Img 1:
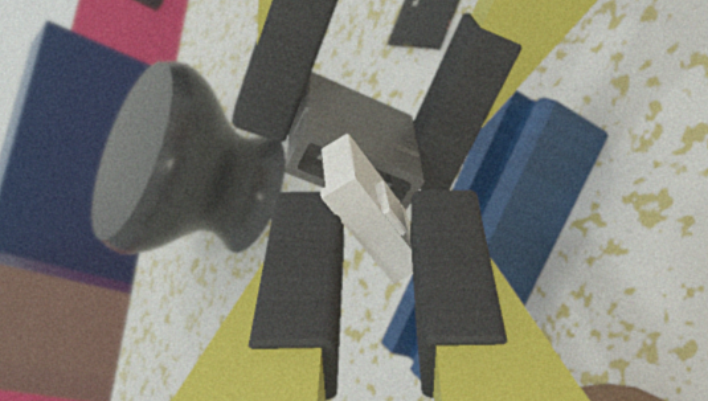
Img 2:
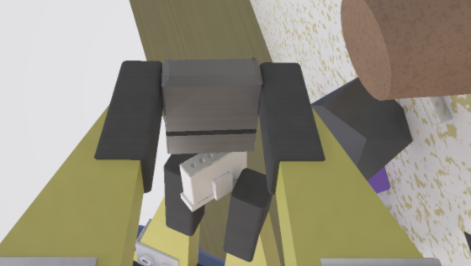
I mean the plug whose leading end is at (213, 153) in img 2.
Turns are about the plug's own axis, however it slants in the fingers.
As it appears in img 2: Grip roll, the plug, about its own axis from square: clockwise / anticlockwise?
Clockwise

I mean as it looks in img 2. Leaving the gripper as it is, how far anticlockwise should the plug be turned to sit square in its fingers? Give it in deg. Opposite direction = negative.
31
